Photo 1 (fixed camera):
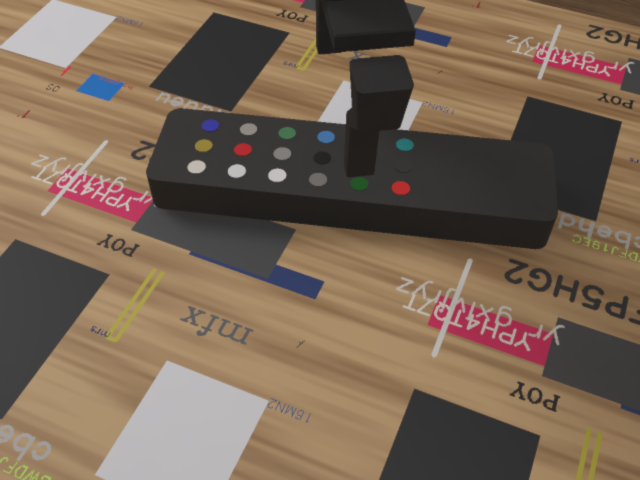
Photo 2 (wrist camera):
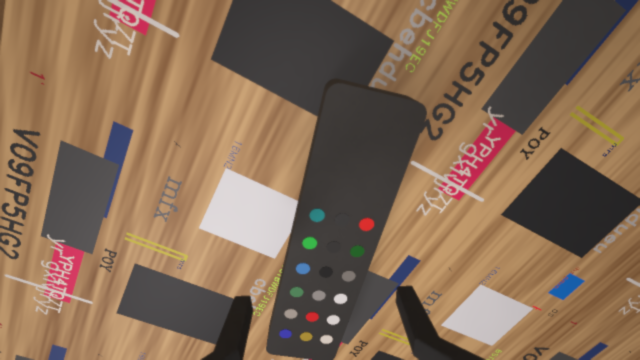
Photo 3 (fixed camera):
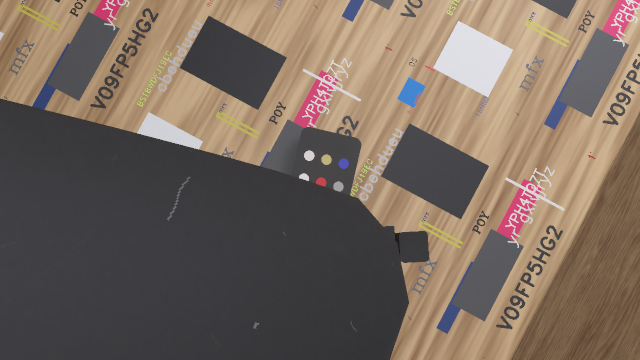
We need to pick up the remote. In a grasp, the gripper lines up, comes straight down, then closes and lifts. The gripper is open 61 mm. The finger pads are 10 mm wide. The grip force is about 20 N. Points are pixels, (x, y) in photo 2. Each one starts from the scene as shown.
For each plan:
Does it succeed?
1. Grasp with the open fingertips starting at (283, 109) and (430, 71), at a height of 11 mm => No.
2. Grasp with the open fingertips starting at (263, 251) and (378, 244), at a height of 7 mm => Yes.
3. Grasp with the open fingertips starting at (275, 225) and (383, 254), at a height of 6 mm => Yes.
